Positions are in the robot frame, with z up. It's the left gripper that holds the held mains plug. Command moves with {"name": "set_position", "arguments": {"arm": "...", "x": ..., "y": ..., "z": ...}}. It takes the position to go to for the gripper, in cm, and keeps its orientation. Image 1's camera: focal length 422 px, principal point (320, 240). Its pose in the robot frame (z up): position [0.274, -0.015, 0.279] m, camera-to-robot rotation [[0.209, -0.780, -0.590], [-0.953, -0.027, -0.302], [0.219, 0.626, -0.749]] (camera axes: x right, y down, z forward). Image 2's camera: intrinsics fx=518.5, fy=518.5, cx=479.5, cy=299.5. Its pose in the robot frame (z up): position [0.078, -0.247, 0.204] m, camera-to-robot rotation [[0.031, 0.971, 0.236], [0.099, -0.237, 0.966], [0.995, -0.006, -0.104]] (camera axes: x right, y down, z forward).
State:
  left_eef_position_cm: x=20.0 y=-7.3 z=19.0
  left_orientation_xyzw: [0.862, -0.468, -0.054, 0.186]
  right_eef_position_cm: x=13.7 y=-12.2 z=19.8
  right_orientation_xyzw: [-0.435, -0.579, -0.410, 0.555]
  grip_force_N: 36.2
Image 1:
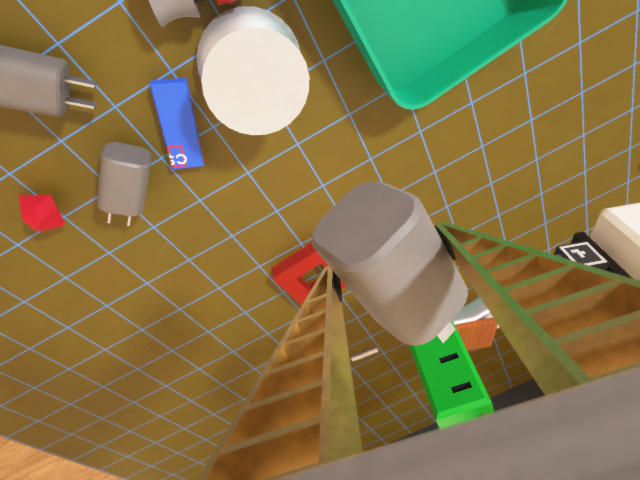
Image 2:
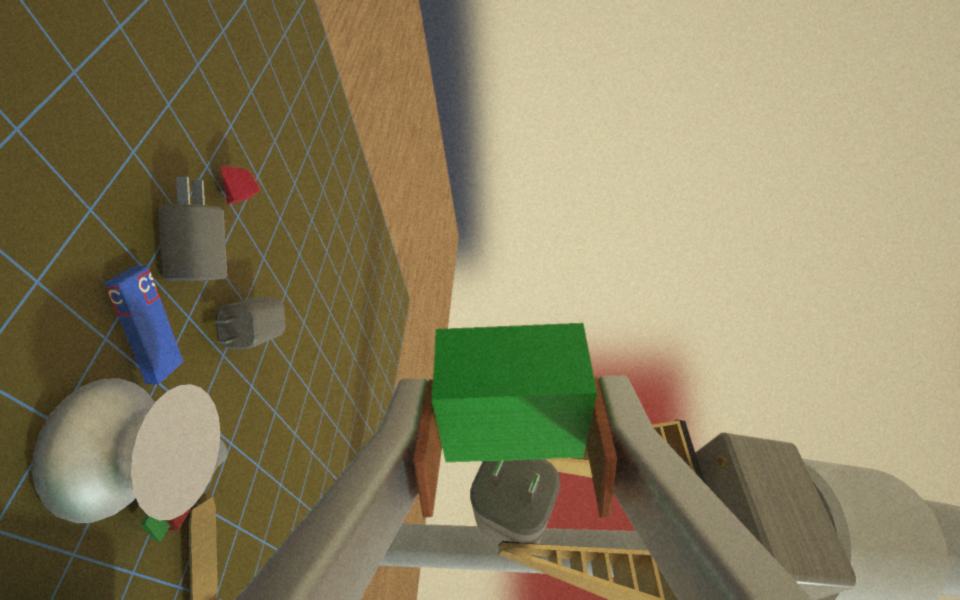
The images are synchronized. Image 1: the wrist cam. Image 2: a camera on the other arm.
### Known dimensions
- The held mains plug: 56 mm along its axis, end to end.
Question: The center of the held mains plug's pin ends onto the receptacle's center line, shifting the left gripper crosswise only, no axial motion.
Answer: {"name": "set_position", "arguments": {"arm": "left", "x": 20.1, "y": -7.4, "z": 19.3}}
